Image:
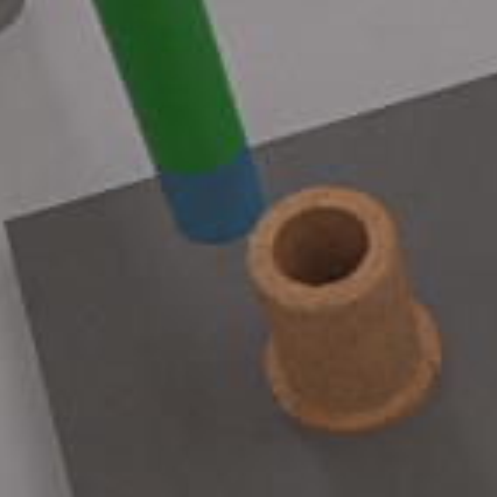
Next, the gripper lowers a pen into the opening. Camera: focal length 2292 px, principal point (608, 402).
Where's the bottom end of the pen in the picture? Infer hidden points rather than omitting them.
(220, 213)
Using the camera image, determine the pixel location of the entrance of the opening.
(320, 245)
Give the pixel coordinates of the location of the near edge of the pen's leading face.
(228, 241)
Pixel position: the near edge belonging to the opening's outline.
(333, 283)
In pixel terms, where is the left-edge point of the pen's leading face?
(185, 223)
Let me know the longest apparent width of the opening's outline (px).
98
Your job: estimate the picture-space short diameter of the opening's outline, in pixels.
79
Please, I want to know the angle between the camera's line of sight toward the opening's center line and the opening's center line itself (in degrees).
36
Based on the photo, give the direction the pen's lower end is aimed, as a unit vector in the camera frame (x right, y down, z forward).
[0.05, 0.51, 0.86]
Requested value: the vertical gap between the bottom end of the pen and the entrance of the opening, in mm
19.8
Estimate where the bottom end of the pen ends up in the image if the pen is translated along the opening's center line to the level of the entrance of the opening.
(257, 321)
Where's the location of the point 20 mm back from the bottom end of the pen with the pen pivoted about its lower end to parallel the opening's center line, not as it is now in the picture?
(176, 85)
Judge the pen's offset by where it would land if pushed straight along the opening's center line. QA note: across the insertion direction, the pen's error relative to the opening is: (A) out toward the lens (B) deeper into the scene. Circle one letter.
A
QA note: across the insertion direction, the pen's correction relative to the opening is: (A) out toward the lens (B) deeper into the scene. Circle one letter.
B
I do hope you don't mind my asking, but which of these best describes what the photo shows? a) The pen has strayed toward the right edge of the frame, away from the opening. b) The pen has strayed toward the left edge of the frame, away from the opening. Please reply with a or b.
b
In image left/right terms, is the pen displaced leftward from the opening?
Yes
